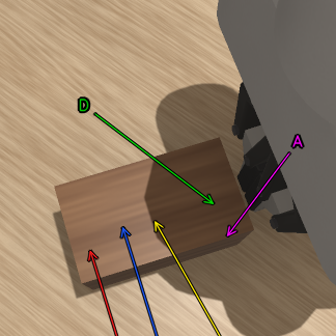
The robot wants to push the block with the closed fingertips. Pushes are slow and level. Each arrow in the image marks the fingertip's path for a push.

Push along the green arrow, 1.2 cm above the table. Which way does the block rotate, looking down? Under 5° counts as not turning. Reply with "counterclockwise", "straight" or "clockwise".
clockwise
